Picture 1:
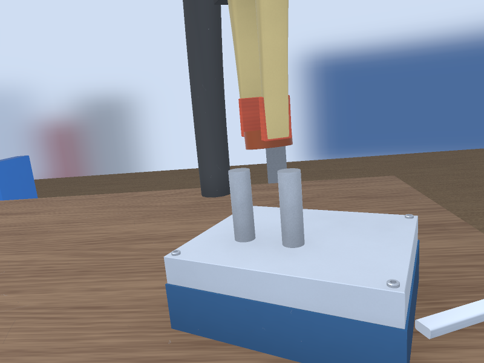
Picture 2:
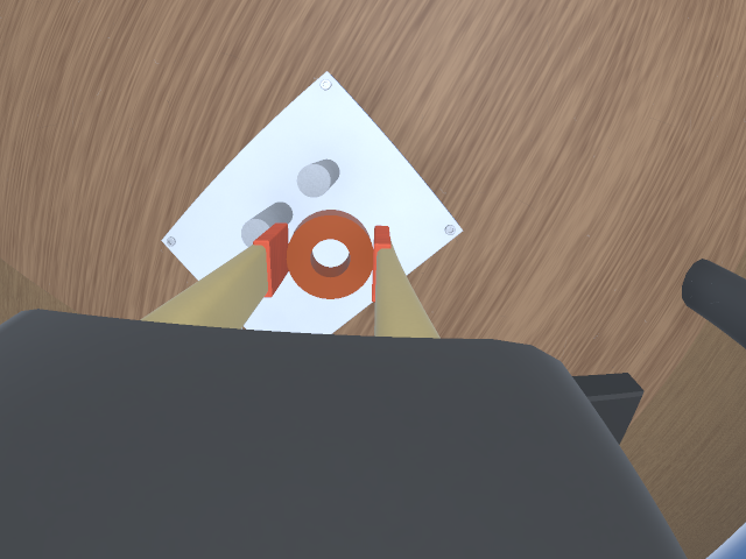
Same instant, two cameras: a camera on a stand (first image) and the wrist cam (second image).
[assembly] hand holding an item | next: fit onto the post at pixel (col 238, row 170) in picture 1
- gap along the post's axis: 11 mm
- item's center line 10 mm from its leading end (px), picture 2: x=330, y=256
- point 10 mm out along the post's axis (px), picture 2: x=309, y=183
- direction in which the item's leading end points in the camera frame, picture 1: [0.11, 0.99, 0.13]
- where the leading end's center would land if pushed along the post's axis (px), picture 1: x=270, y=163

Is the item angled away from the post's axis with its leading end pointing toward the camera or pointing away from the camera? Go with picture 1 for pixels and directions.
toward
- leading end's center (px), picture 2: x=330, y=249

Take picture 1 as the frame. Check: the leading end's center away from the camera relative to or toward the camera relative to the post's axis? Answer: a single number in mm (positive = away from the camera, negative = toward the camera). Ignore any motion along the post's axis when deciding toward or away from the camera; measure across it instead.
17
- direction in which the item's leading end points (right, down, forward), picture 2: [-0.08, -0.35, 0.93]

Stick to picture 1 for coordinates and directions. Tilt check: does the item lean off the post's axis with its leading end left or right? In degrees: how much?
right, 1.7 deg
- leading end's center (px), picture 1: x=269, y=146
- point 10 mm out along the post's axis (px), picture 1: x=237, y=154
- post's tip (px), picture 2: x=313, y=180
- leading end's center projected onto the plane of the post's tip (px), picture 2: x=333, y=242
